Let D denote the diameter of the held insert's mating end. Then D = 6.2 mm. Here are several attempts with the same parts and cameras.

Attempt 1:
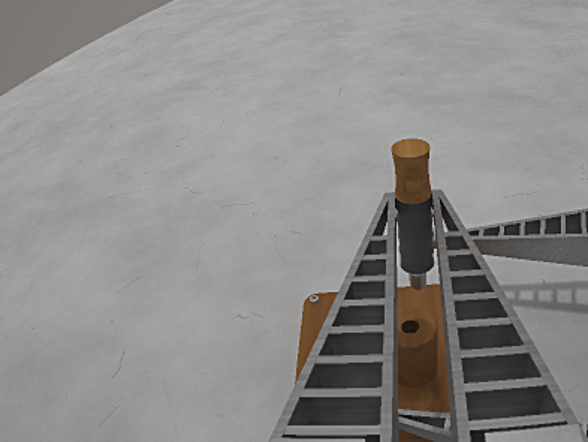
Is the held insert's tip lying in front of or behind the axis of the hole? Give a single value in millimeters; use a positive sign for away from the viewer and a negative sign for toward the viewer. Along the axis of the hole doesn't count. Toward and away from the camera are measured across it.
2.2

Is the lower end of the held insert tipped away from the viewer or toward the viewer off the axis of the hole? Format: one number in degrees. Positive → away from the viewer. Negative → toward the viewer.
0
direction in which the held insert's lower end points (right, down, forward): [0.09, 0.81, 0.57]
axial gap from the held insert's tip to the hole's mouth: 20.4 mm

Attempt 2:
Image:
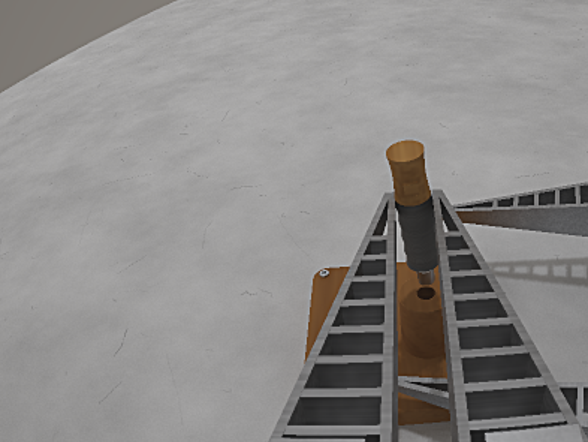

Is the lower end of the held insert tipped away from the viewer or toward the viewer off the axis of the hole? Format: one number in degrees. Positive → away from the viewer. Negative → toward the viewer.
4
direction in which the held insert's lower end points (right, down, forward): [0.18, 0.77, 0.61]
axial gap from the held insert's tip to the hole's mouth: 6.6 mm

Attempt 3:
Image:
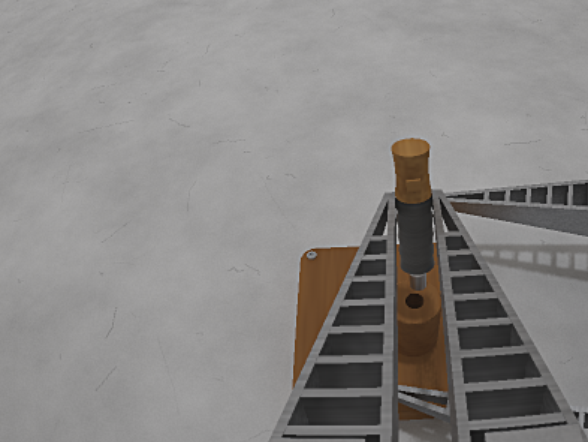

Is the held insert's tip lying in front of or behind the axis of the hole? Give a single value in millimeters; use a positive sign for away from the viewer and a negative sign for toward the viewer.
-1.3

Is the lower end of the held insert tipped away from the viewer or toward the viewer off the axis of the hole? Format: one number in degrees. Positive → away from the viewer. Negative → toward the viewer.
-12
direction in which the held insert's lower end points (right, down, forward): [0.09, 0.82, 0.56]
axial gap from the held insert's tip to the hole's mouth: 12.3 mm

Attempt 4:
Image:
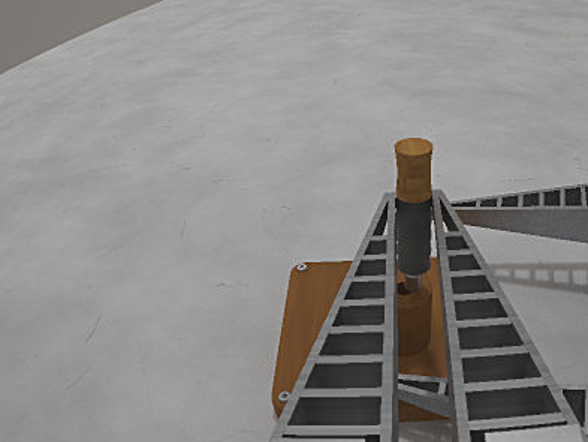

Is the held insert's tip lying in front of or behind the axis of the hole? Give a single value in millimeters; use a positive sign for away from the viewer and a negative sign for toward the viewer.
-1.3

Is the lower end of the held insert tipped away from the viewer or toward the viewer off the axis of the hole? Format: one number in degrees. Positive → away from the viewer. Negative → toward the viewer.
0
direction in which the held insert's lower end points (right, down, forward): [0.04, 0.84, 0.55]
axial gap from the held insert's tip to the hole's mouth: 2.0 mm
